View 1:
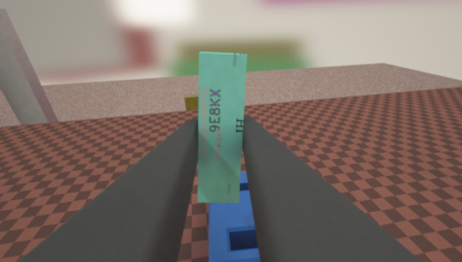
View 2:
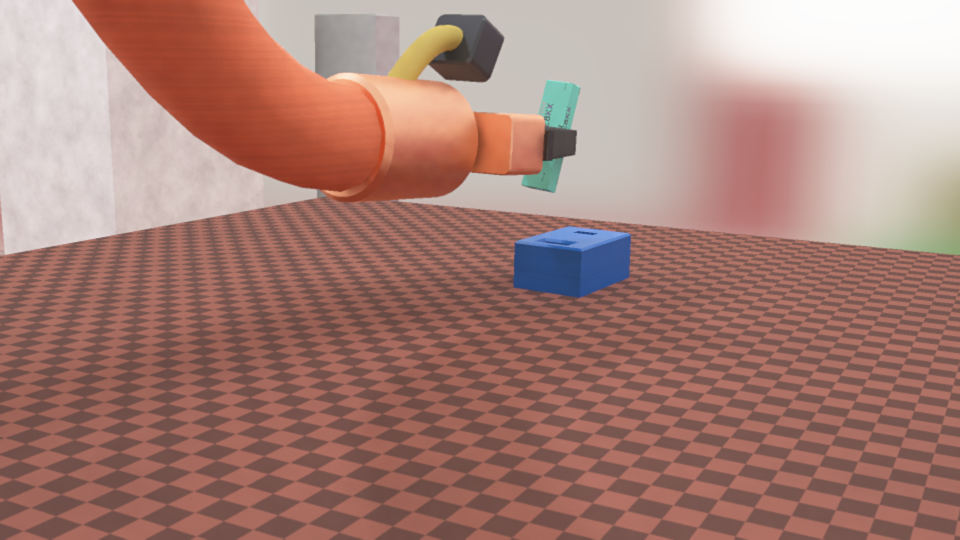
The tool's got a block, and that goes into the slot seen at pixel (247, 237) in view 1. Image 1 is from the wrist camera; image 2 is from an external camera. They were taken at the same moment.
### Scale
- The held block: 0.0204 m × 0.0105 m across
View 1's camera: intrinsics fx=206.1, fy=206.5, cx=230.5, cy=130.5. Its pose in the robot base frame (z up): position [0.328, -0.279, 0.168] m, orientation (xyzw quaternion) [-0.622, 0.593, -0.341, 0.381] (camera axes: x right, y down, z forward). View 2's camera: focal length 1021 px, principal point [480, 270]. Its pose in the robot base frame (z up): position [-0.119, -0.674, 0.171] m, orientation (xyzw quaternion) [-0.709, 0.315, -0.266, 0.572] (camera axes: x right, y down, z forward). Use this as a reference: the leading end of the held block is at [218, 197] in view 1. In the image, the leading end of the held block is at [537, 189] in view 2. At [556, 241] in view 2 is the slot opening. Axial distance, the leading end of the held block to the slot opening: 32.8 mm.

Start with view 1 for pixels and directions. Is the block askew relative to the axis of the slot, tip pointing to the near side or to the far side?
near side
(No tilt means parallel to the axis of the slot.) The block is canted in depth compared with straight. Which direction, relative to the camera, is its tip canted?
Toward the camera
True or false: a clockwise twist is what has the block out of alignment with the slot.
True
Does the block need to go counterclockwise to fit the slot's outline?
Yes
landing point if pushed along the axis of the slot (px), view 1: [221, 237]
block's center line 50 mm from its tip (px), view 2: [556, 114]
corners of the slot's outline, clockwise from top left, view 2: [537, 241], [546, 238], [575, 242], [566, 244]
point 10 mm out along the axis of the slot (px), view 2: [556, 226]
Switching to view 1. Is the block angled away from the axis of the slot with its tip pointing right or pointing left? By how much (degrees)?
left, 4.1°
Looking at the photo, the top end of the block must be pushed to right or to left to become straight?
left
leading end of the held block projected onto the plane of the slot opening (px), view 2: [536, 238]
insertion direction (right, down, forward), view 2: [-0.02, 0.98, 0.20]
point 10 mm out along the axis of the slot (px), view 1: [248, 226]
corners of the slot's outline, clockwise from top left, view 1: [228, 230], [263, 226], [268, 245], [230, 248]
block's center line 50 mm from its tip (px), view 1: [221, 101]
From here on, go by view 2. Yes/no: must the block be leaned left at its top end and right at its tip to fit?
yes
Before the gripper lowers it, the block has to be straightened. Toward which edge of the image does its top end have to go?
Left
